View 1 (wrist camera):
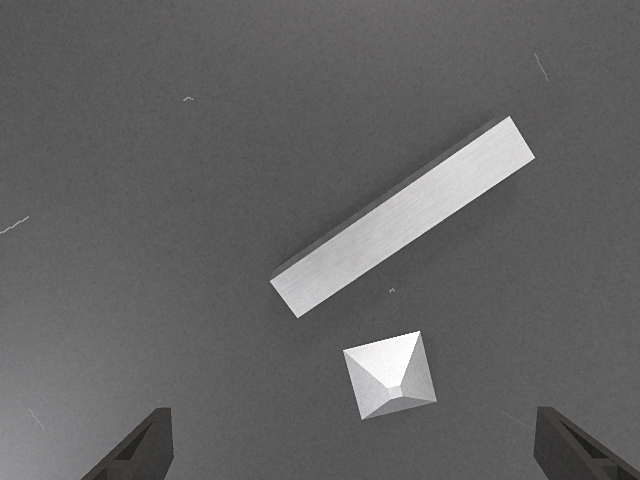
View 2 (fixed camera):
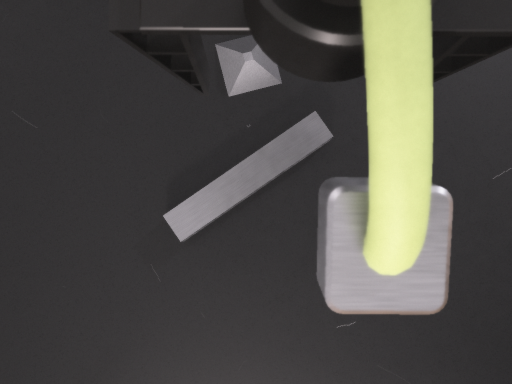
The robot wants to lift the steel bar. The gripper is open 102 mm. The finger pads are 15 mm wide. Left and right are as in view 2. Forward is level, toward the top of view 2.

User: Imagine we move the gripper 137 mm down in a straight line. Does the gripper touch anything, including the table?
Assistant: No.
